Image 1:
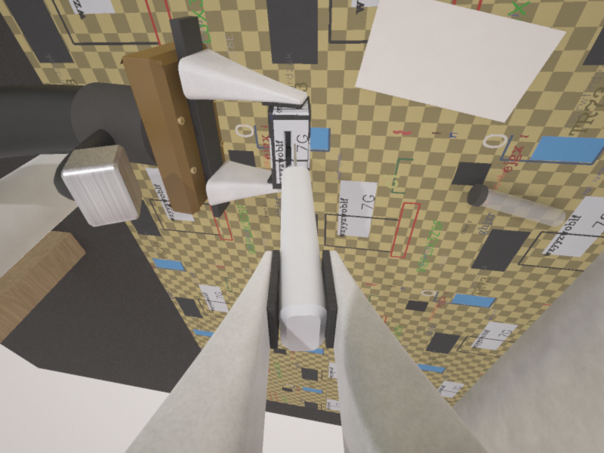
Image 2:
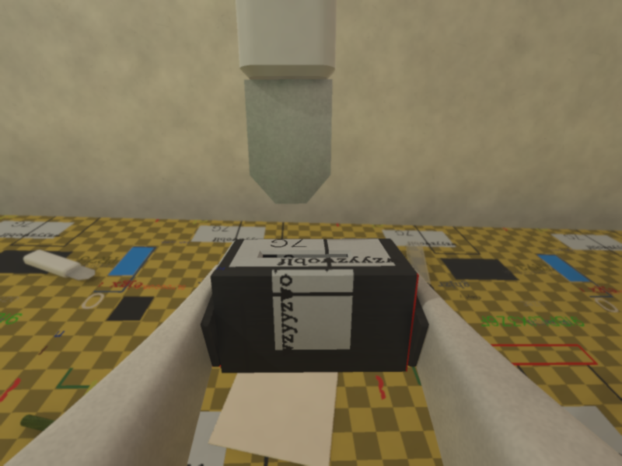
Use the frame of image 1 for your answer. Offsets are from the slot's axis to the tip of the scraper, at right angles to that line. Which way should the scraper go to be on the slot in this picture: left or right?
left

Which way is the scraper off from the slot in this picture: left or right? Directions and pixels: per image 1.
right

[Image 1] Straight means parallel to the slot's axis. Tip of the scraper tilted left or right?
Left

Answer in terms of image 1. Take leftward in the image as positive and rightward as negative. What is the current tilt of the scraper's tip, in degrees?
2°

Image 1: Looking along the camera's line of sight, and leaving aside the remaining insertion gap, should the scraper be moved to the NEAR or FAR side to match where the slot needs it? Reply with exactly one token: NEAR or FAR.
FAR

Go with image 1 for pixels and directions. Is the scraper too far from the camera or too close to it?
Too close to the camera, by 4 mm.
